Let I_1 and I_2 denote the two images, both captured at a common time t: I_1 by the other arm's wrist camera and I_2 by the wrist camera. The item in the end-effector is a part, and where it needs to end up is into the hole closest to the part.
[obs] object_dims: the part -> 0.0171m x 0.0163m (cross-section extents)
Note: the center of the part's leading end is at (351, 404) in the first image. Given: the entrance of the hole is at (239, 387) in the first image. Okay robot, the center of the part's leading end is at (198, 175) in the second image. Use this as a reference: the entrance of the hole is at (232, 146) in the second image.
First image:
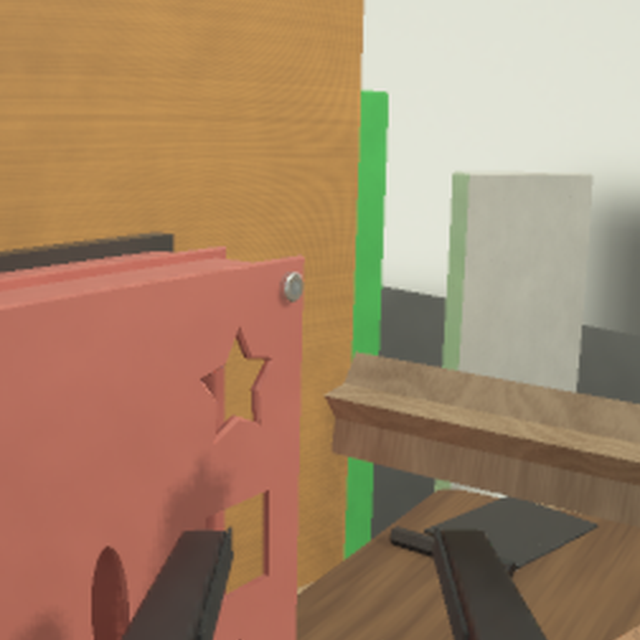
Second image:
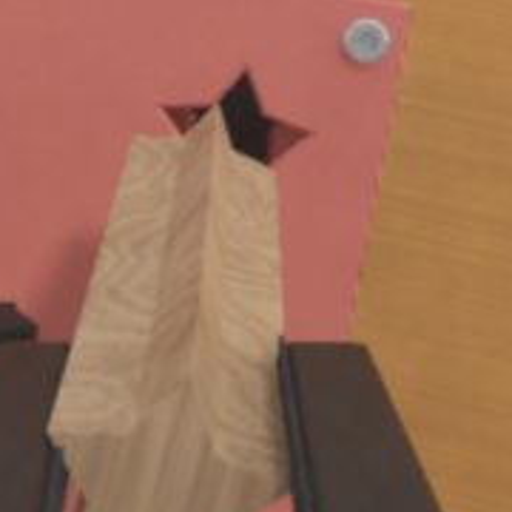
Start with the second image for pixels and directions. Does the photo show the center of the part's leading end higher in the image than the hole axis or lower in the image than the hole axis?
Higher
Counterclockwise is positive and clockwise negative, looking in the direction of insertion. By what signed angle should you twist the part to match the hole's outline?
+4°
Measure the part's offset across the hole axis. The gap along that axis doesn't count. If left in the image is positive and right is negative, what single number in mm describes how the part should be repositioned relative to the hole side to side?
-4 mm
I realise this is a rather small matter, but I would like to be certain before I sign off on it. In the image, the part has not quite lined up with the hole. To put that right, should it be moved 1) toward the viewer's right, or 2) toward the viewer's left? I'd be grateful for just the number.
1
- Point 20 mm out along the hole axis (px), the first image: (326, 406)
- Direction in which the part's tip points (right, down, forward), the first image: [-0.83, -0.16, 0.54]
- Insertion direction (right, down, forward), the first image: [-0.83, -0.16, 0.54]
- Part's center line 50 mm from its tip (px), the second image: (180, 323)
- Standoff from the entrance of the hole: 28 mm
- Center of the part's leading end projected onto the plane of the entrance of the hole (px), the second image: (205, 120)
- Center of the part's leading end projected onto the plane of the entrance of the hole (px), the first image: (224, 376)
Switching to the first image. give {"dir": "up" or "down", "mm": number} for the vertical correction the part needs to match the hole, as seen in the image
{"dir": "down", "mm": 1}
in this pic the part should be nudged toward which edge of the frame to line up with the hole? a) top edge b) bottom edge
b
